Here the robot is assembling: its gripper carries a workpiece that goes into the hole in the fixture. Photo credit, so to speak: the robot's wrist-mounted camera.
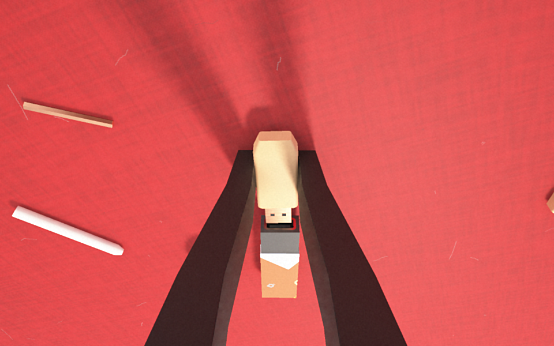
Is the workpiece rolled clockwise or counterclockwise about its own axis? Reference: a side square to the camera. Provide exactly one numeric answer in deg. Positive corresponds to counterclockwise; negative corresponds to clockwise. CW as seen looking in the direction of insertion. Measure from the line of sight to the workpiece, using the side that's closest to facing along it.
-2

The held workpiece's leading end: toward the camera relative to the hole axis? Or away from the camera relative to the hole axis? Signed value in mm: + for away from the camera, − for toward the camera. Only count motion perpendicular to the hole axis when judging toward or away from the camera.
0

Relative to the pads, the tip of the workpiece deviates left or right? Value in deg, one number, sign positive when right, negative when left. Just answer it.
2

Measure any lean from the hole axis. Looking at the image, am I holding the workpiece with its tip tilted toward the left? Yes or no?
No

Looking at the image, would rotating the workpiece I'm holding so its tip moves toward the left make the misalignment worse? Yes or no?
No

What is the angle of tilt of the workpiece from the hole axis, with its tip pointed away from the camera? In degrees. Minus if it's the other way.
0

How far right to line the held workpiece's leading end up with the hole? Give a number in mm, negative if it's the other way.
1
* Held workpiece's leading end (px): (278, 219)
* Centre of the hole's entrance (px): (280, 223)
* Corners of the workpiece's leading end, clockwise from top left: (266, 216), (291, 215), (291, 222), (265, 223)
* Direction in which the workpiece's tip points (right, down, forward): [0.04, 0.73, 0.68]
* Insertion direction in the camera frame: [0.00, 0.73, 0.68]
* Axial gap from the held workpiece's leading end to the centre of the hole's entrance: 3 mm
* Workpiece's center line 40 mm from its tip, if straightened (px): (279, 154)
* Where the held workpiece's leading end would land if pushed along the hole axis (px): (278, 223)
